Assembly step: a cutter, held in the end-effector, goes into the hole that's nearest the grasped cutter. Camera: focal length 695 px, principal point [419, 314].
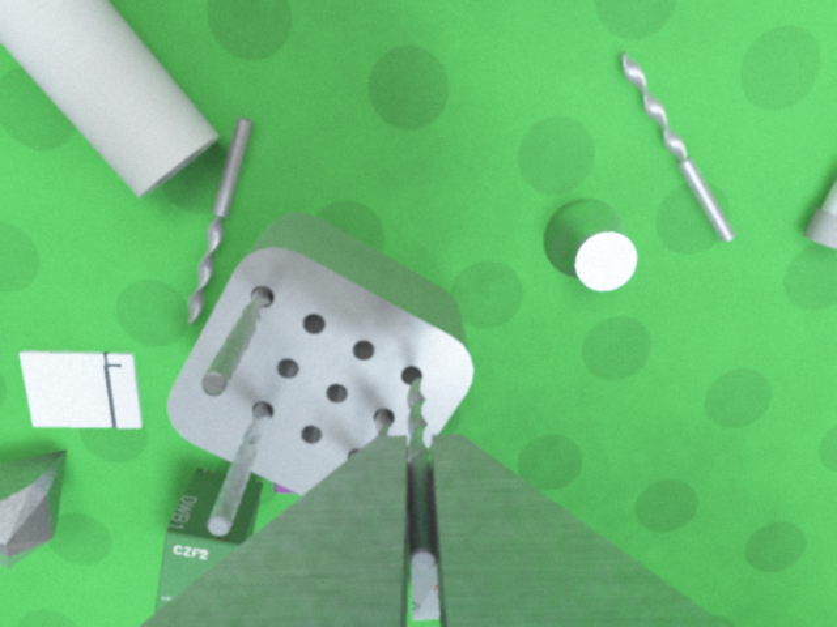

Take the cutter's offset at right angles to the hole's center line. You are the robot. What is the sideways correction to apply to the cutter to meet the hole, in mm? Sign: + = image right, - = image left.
-0.9 mm

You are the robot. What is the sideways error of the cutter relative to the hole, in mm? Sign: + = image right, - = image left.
+0.9 mm

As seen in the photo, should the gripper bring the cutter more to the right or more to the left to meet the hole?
It should bring it more to the left.

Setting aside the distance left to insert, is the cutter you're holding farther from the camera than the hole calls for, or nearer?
Nearer

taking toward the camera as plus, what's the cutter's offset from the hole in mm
+1.3 mm

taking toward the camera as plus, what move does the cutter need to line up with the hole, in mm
-1.3 mm
